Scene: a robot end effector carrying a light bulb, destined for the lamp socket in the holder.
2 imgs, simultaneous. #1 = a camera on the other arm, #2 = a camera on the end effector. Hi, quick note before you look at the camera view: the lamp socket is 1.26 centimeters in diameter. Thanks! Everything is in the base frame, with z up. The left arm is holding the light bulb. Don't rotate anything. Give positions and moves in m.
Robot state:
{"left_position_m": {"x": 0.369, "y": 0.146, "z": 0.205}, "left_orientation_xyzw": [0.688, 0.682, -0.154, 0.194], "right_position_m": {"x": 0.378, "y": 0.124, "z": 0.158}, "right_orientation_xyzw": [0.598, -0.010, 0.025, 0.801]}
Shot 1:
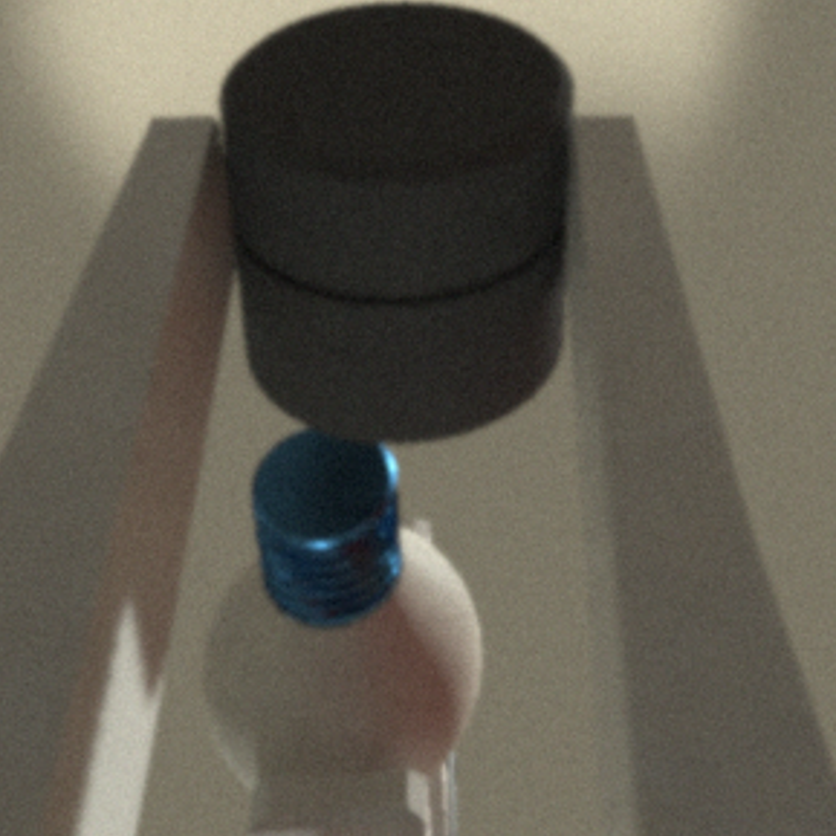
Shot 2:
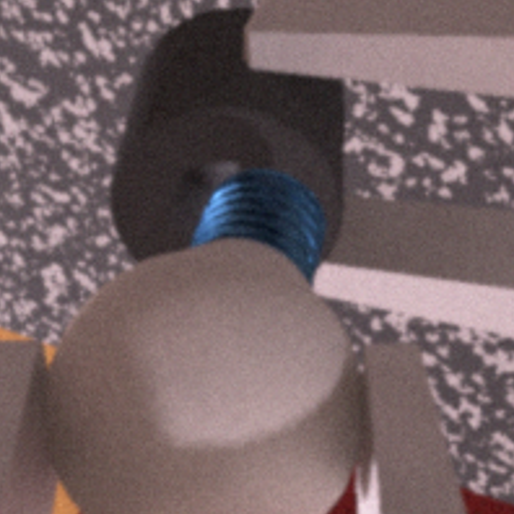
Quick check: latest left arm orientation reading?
[0.688, 0.682, -0.154, 0.194]
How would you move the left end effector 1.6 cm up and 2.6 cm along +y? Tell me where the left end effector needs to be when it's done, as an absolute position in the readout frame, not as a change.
{"x": 0.369, "y": 0.172, "z": 0.221}
